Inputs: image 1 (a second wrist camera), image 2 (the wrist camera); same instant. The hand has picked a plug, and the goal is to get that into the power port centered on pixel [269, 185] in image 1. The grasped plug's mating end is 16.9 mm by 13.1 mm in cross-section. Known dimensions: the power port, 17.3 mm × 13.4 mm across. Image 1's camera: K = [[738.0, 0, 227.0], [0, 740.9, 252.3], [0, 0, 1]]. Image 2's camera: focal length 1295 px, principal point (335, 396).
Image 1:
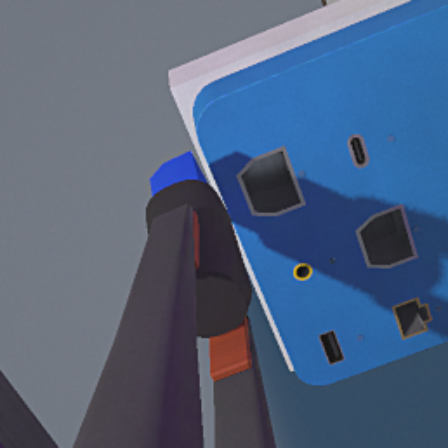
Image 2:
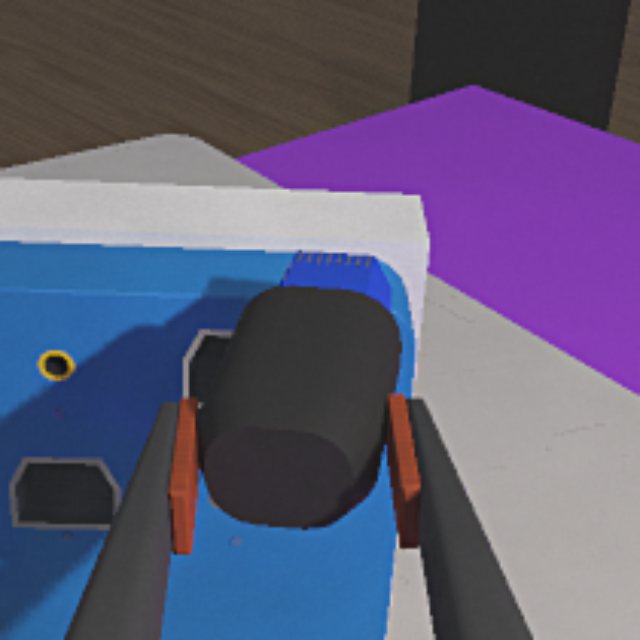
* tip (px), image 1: (181, 185)
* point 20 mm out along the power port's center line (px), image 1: (281, 215)
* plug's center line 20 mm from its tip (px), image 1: (191, 228)
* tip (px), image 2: (336, 290)
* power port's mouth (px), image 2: (240, 371)
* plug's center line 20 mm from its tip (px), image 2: (315, 357)
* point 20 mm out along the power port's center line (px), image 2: (237, 438)
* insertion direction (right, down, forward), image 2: [-0.03, -0.54, 0.84]
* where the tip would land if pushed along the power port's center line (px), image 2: (333, 257)
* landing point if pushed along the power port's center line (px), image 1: (179, 169)
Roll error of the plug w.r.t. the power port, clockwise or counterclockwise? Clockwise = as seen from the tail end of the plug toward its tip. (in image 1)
counterclockwise
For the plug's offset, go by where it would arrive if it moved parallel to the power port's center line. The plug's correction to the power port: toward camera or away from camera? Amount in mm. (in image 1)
Away from camera, 11.4 mm.
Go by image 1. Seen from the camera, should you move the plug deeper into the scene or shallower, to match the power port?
Deeper
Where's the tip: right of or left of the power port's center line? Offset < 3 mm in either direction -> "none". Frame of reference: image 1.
left
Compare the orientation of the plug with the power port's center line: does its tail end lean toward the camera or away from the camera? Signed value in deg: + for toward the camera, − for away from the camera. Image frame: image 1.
-10
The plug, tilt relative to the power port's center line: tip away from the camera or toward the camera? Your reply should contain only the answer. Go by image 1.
toward
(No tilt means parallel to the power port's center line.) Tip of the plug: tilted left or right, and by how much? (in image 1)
Left by 2°
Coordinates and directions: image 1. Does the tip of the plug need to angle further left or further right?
Further right
